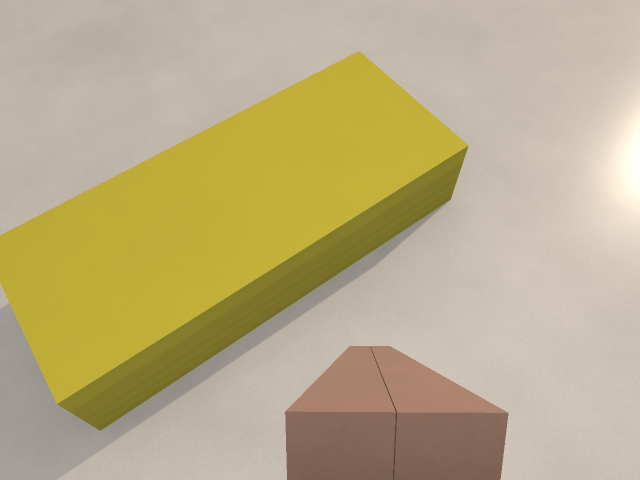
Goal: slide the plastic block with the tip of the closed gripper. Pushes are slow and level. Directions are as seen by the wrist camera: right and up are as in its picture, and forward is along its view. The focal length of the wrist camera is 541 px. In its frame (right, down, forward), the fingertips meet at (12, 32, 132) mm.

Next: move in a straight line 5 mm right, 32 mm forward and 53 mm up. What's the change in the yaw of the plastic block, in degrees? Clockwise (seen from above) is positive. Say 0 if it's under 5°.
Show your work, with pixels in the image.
The push goes from (368, 371) to (374, 171).
In the image, it goes mostly up.
The center of mass is at (244, 219). Projected to the push's height, it's at (240, 201).
The push's line passes right of the center of mass.
Pushing up, right of the center of mass, turns it counterclockwise.
Answer: -13
